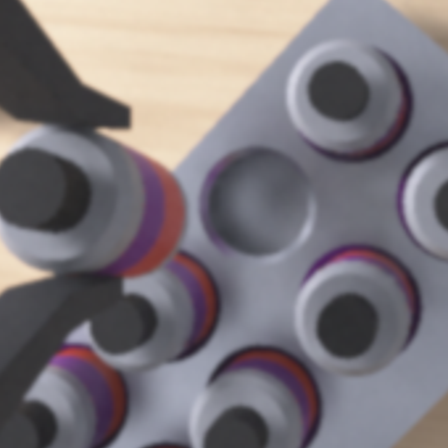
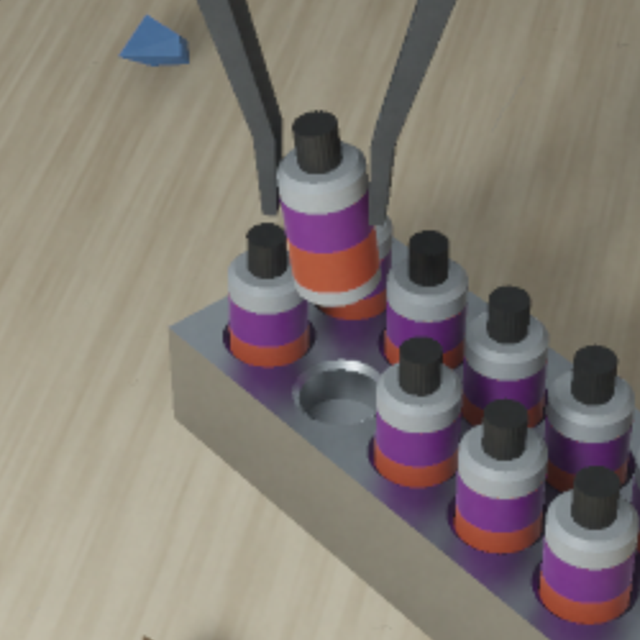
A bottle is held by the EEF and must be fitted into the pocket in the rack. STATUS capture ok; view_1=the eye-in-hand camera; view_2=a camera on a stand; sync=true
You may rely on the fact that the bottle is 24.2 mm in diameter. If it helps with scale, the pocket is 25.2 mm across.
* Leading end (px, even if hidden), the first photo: (131, 217)
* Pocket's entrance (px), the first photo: (256, 205)
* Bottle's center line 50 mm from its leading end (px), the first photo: (36, 190)
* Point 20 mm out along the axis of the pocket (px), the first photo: (241, 208)
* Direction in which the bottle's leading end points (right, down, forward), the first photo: [0.24, 0.18, 0.95]
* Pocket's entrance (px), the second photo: (340, 392)
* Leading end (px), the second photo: (338, 283)
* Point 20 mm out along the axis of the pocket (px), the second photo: (341, 341)
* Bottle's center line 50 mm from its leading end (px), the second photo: (316, 135)
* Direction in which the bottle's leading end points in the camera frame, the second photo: [0.15, 0.74, 0.66]
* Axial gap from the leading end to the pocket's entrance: 54.8 mm
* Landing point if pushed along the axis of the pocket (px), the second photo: (338, 427)
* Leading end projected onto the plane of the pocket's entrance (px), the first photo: (195, 208)

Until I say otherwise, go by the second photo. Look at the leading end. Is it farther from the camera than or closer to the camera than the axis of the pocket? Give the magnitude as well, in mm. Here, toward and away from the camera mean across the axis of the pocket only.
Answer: Closer, 15.3 mm

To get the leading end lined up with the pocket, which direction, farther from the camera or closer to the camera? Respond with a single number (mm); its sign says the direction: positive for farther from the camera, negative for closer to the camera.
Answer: 15.3

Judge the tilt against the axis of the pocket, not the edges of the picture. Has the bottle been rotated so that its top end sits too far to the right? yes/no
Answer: no

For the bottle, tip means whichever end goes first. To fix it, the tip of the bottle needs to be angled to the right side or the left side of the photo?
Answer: It needs to be angled to the left side.

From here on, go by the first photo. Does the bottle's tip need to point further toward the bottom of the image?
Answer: No

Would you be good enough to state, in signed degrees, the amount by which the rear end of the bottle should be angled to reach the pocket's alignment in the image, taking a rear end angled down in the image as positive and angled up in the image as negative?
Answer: +6.9°
